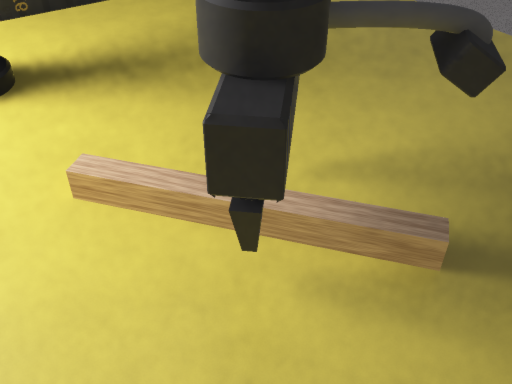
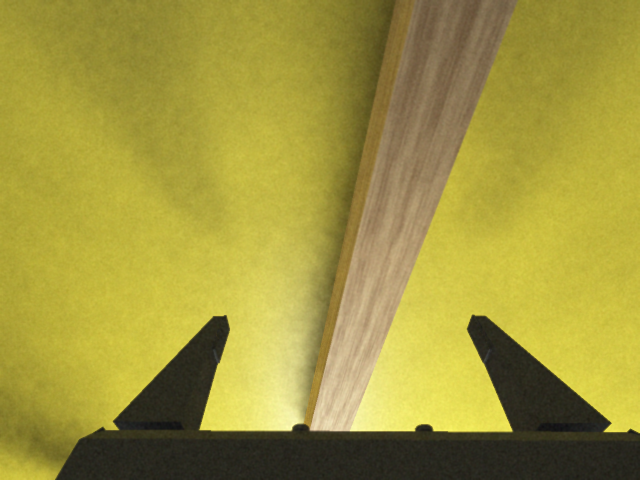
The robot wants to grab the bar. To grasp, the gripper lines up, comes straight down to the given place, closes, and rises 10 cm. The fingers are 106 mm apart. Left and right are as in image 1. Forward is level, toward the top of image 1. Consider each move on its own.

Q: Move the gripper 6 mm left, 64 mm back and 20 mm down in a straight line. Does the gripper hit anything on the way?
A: Yes.

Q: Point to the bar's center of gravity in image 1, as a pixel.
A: (246, 207)

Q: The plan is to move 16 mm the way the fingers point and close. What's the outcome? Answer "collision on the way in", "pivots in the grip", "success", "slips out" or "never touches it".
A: success

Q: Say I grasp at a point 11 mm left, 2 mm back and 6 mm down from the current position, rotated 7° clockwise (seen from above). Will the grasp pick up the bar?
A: Yes.

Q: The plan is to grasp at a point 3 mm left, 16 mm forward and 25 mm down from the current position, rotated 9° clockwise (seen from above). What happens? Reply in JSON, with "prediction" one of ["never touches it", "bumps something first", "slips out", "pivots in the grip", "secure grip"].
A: {"prediction": "bumps something first"}

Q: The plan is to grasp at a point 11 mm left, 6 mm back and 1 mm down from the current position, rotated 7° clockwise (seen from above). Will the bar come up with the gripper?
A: Yes

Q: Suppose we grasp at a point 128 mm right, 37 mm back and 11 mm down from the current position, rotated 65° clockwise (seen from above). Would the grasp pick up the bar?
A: No.

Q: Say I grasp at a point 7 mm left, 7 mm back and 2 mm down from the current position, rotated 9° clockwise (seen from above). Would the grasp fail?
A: No.

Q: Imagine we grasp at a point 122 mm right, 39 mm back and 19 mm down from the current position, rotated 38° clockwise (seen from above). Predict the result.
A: It slips out as the fingers close.

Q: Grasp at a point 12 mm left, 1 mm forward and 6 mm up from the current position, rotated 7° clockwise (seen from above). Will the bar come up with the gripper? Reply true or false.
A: false
